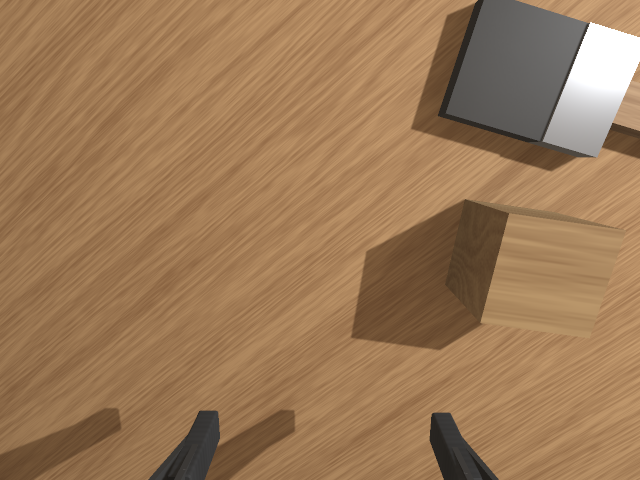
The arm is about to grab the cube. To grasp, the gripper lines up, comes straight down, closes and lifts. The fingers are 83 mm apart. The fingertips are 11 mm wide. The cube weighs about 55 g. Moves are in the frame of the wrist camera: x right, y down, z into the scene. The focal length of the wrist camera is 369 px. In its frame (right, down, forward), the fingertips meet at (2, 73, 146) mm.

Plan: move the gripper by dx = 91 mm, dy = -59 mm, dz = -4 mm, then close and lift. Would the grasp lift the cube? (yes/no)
no

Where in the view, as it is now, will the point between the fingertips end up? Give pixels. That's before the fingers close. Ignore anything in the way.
(562, 278)

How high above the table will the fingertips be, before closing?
48 mm
